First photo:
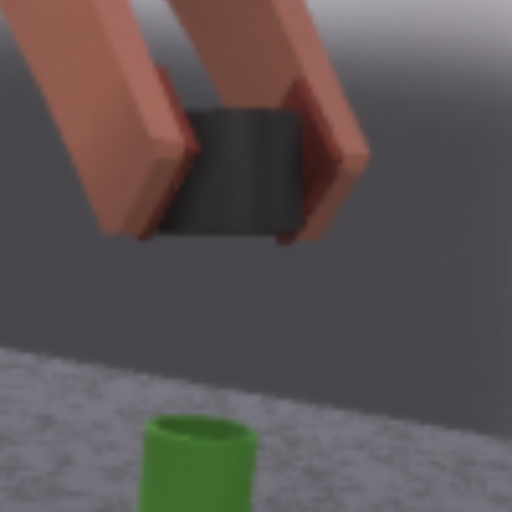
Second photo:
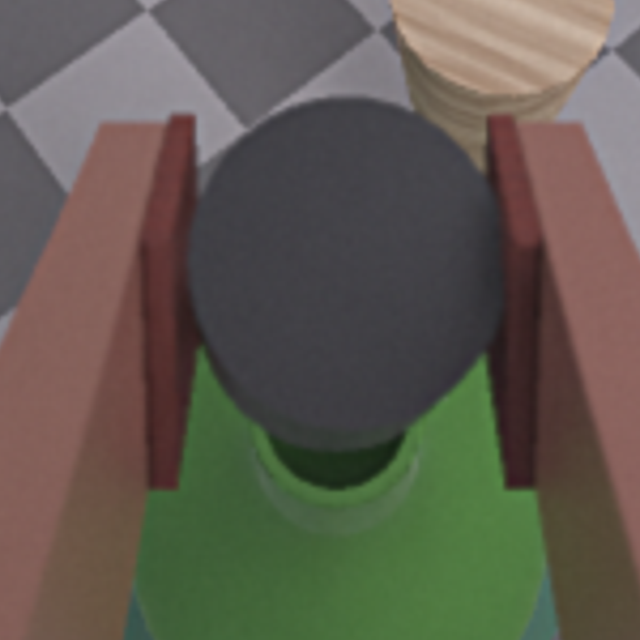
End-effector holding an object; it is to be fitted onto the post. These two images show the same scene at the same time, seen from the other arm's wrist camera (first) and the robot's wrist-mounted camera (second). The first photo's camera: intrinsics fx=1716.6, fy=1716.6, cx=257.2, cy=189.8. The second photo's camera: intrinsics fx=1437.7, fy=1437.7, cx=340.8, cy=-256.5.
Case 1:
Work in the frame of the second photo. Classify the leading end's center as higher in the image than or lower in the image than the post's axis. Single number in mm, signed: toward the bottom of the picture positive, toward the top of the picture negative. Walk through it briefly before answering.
Leading end at (334,297), post at (336,408)
Gap along the axis ≈ 27.2 mm
Pushed straight on, it lands at (335,393)
Its miss has a component of 15.7 px toward the top of the picture
Scale that way ≈ 12.26 px/mm
Offset = 15.7 / 12.26 = 1.3 mm
Answer: -1.3
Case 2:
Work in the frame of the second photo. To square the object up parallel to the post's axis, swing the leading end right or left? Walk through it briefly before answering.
Leading end at (334,297)
10 mm back along its center line: (342,272)
If it were straight, that would be at (334,252)
The difference has a component of 8.8 px right
At about 14.95 px/mm, that's 8.8 / 14.95 = 0.6 mm
Its top leans asin(0.6 / 10) = 3° that way, so its leading end points left
Answer: Right
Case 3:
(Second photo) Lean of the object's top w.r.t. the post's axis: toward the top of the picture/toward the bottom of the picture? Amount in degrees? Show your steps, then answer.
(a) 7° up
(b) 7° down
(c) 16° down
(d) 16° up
Leading end at (334,297)
10 mm back along its center line: (342,272)
If it were straight, that would be at (334,252)
The difference has a component of 19.7 px toward the bottom of the picture
At about 15.12 px/mm, that's 19.7 / 15.12 = 1.3 mm
Its top leans asin(1.3 / 10) = 7° that way, so its leading end points toward the top of the picture
Answer: b
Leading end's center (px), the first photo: (227,233)
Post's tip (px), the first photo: (202,427)
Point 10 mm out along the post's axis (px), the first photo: (210,355)
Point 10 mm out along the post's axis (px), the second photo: (336,378)
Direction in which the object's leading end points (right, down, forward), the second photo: [-0.06, 0.50, 0.86]
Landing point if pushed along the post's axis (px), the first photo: (207,429)
